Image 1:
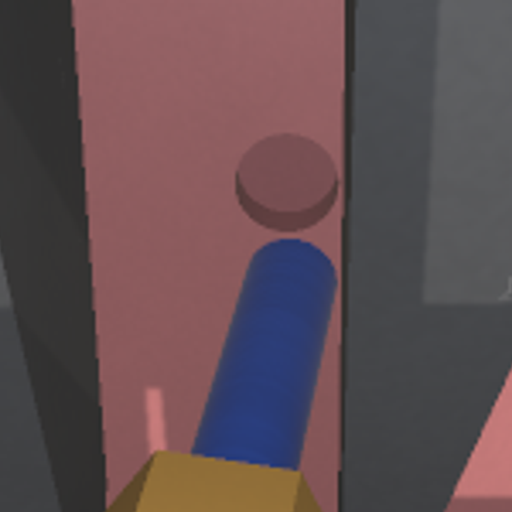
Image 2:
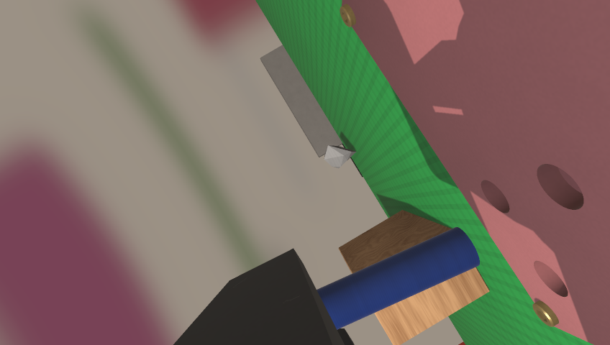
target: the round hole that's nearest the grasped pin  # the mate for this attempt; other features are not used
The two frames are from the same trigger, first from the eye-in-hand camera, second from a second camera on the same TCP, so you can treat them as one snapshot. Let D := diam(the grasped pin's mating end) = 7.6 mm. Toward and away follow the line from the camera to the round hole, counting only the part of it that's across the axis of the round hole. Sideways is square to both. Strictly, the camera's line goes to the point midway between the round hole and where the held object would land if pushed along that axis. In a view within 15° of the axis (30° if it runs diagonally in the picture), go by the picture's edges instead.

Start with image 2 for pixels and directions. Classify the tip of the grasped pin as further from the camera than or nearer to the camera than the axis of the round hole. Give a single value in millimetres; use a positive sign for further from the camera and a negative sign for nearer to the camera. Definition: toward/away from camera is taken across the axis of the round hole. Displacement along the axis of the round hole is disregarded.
0.5
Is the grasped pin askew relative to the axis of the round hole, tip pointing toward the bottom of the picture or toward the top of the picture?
Down
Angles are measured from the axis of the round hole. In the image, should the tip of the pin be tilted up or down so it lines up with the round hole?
up
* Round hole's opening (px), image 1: (286, 183)
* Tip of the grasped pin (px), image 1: (291, 280)
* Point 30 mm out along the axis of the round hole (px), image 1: (279, 338)
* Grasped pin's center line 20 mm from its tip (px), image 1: (257, 411)
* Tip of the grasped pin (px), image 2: (466, 246)
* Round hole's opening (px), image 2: (558, 186)
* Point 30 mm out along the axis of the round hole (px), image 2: (417, 271)
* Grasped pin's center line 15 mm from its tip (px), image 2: (391, 280)
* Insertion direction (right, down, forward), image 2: [0.86, -0.51, 0.02]
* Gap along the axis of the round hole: 20.0 mm
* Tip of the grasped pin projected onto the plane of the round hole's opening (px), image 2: (560, 190)
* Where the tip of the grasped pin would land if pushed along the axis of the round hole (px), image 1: (295, 183)
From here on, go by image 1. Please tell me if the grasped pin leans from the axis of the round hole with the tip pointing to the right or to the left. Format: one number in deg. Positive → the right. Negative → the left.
6
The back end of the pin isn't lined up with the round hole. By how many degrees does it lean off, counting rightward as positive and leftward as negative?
-6°
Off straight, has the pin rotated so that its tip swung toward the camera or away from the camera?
Toward the camera
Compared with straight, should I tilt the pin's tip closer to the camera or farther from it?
Farther from the camera.
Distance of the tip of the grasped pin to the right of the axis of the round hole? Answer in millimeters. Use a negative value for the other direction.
0.8
